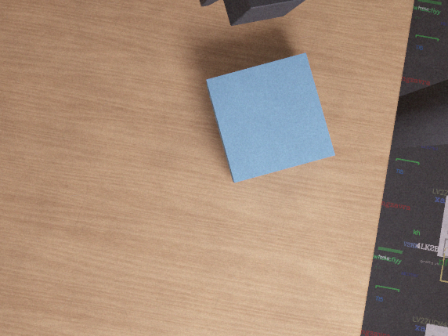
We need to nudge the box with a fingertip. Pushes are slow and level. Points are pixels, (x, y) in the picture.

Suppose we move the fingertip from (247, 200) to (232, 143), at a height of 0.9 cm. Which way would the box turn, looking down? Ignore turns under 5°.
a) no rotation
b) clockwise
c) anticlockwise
b

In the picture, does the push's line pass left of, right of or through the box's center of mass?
Left of it

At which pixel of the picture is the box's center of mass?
(267, 119)

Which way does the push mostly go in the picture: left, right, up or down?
up
